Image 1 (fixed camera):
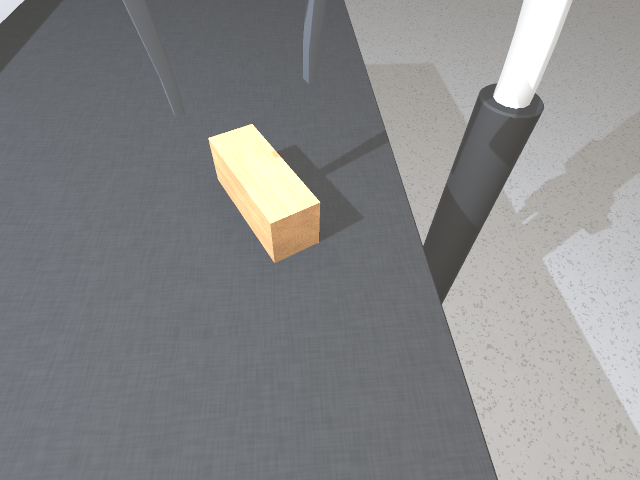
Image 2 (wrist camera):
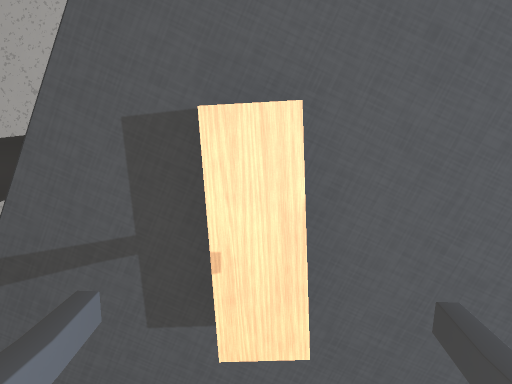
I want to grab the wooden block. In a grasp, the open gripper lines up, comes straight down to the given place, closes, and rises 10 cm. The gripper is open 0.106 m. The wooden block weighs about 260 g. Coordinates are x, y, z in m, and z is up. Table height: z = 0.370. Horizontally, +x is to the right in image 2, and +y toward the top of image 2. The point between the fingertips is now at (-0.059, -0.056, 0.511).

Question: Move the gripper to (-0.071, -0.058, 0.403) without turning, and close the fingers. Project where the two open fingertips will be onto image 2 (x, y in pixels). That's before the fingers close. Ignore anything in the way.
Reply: (157, 219) and (336, 224)

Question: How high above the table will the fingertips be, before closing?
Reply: 0.033 m

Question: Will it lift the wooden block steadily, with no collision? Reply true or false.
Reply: true

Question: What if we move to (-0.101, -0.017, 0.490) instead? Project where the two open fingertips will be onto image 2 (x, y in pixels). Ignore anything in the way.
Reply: (1, 177) and (298, 183)

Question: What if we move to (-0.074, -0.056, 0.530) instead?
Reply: (17, 339) and (404, 353)

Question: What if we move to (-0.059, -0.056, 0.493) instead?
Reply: (120, 283) and (413, 291)

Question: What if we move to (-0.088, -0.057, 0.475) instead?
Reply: (68, 265) and (325, 272)

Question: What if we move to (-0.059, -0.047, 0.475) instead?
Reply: (135, 242) and (399, 250)

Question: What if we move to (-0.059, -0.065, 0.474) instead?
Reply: (139, 283) and (394, 291)

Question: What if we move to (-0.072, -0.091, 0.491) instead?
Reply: (98, 361) and (370, 371)
